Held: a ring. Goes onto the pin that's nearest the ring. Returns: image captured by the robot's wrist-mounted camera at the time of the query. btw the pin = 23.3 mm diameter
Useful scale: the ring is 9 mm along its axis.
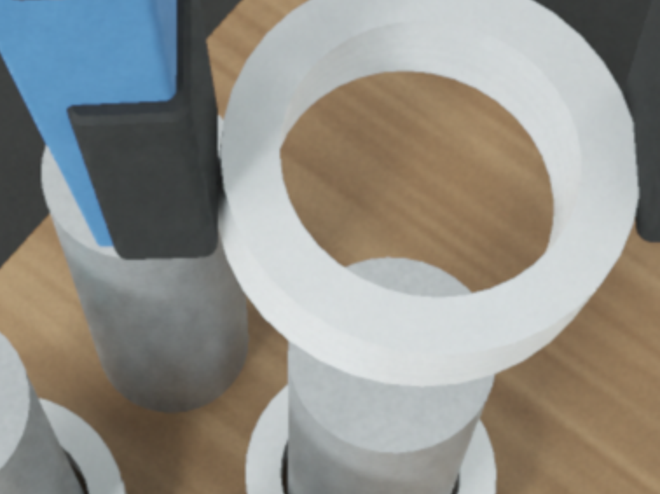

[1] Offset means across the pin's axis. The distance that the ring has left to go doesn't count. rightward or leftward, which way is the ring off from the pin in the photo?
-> leftward

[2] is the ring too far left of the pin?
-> yes

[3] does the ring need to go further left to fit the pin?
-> no

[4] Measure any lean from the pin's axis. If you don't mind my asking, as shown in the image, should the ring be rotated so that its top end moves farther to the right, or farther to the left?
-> Its top end should move 6° farther to the left.

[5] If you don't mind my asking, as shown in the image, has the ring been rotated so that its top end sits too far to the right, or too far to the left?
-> Its top end sits 6° too far to the right.
